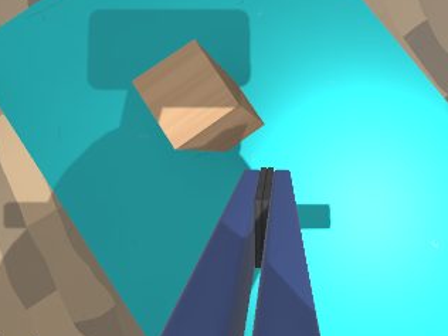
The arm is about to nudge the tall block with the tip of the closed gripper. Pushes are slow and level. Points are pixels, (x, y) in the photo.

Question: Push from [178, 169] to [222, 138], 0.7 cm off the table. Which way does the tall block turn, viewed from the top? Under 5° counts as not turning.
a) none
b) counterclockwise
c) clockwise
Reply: b
